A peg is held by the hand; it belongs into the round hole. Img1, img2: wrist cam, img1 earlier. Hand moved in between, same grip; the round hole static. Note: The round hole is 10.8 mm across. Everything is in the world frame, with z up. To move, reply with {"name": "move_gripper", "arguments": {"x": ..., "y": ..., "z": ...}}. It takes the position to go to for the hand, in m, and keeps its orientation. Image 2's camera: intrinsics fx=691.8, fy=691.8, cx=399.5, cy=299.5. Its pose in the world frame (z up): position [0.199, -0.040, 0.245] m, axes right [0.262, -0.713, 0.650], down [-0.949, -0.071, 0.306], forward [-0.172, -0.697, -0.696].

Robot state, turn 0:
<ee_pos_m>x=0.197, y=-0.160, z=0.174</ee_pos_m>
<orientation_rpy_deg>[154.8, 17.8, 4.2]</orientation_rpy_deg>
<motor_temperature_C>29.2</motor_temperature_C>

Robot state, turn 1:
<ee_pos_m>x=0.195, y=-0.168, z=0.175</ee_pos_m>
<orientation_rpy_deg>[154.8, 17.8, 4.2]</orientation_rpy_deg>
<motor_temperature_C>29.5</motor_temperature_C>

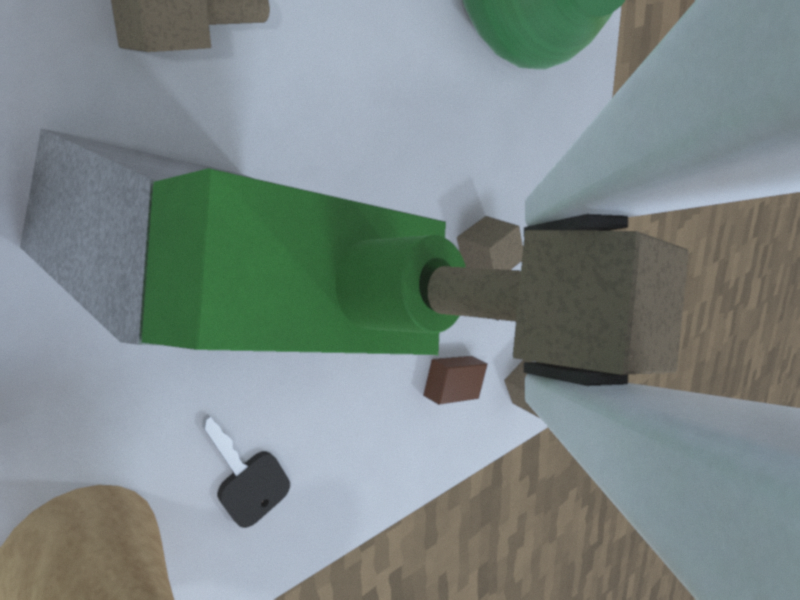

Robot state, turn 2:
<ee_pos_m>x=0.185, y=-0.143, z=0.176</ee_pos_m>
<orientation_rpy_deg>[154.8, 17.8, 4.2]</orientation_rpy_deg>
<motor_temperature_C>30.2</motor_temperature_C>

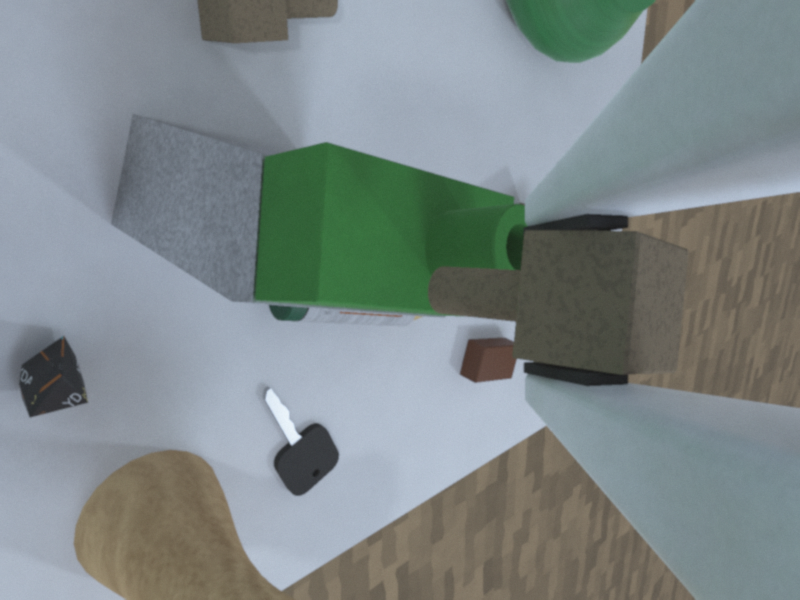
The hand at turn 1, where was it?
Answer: x=0.195, y=-0.168, z=0.175
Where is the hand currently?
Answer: x=0.185, y=-0.143, z=0.176
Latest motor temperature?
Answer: 30.2 C
